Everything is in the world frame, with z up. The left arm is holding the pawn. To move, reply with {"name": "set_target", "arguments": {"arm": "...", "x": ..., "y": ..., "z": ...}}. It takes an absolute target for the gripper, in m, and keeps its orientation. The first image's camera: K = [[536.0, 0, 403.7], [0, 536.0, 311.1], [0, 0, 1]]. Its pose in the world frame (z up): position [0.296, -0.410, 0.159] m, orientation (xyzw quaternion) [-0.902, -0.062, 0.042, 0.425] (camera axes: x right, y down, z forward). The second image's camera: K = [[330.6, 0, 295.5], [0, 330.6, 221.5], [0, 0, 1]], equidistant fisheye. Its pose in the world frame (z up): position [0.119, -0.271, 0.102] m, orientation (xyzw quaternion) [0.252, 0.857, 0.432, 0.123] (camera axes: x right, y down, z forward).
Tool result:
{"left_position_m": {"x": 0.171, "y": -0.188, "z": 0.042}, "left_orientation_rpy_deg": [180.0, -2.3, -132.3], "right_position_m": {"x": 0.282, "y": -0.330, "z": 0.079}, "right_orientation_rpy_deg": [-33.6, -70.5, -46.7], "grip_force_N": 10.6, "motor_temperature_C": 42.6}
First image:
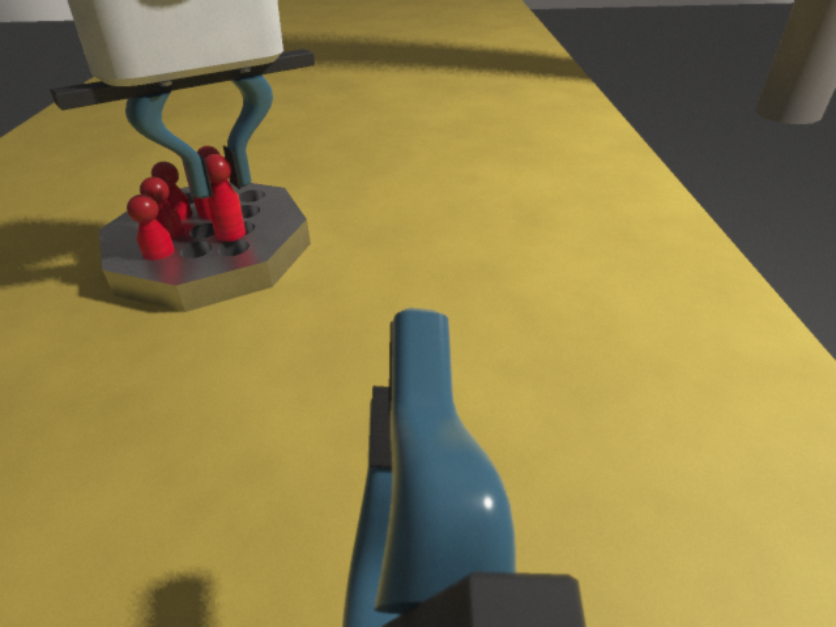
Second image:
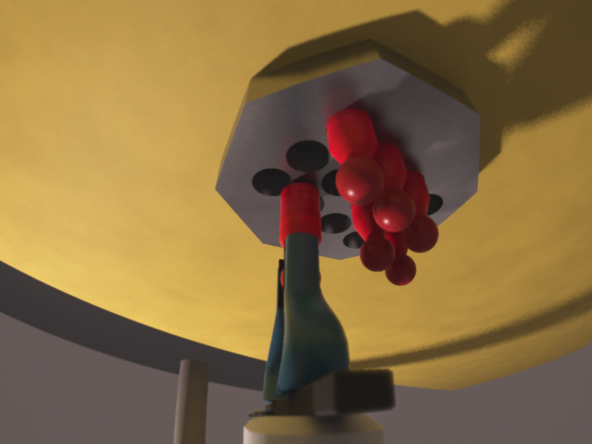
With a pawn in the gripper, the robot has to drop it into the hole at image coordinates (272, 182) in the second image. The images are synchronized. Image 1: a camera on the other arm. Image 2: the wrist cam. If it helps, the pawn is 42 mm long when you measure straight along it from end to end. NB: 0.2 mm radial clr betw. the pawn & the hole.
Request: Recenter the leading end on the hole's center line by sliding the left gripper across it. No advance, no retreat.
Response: {"name": "set_target", "arguments": {"arm": "left", "x": 0.177, "y": -0.199, "z": 0.042}}
